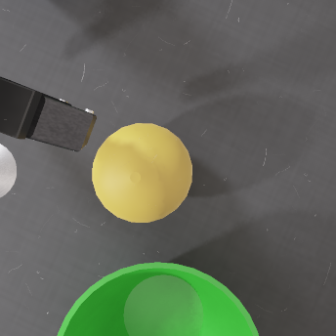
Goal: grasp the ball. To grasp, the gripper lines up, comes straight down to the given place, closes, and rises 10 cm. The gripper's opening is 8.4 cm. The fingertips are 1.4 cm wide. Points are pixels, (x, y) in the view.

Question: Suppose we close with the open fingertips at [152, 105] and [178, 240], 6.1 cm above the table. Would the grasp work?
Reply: No.
